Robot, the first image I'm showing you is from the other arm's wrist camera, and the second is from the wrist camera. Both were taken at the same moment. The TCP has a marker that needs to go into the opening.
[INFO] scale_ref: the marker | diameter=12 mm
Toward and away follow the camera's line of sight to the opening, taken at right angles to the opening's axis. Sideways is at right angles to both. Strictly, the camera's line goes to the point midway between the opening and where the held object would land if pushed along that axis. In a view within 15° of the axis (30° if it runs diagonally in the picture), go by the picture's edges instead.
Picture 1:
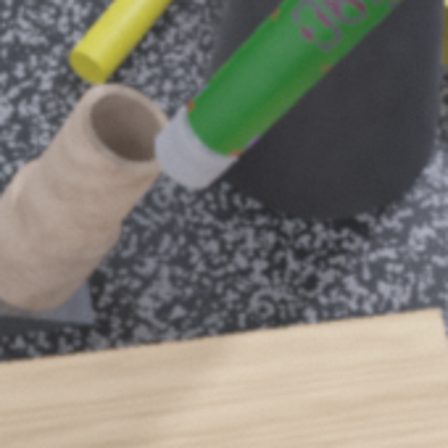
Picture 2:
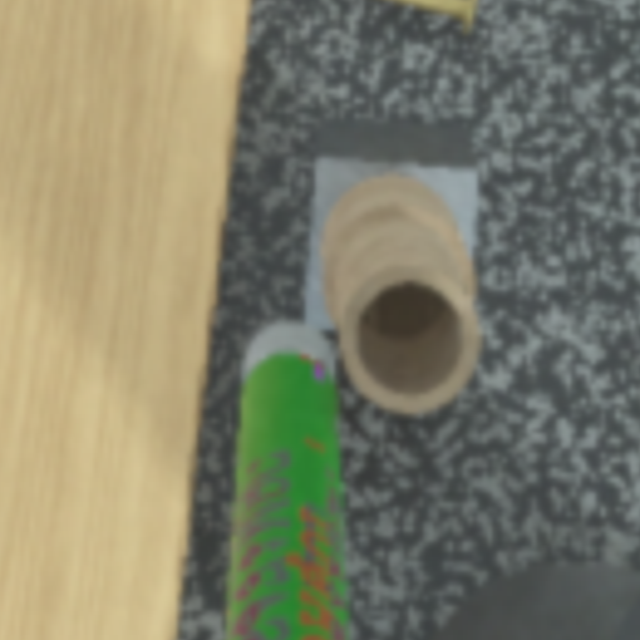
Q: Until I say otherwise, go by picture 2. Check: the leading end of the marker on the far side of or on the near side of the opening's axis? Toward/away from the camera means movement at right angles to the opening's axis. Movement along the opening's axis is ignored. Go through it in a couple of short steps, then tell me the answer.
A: Picture 2: leading end at [289, 364], opening at [409, 338]
Picture 1: leading end at [181, 161], opening at [128, 127]
Let g be the gap along the axis, d the offset away from picture 2's camera, and s the offset to the right in picture 2
s ≈ -16.7 mm
In picture 2 it looks 0.0 mm out along the axis: 0.28 g + 0.95 d + 0.1 s = 0.0
In picture 1 it looks 1.0 mm out along the axis: 0.72 g + 0.5 d + 0.47 s = 1.0
Solving: g = 13.9 mm, d = -2.3 mm
Answer: Near side
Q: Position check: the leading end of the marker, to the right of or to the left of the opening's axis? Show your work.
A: Leading end at [289, 364], opening at [409, 338]
Gap along the axis ≈ 14.0 mm
Pushed straight in, it lands at [290, 332]
Its miss has a component of 118.7 px left
Scale that way ≈ 7.11 px/mm
Offset = 118.7 / 7.11 = 16.7 mm
Answer: Left
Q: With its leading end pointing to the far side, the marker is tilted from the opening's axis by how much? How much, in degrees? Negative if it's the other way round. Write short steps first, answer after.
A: If it were straight, the marker would be seen about 17° from end-on
It's seen about 22° from end-on
Its rear end leans 22 - 17 = 5° to the far side, so its leading end points to the near side
Answer: -5
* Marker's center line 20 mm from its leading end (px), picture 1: [250, 92]
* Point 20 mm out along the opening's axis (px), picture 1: [179, 60]
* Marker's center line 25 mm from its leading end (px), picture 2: [289, 451]
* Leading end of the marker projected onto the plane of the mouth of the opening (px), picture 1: [144, 205]
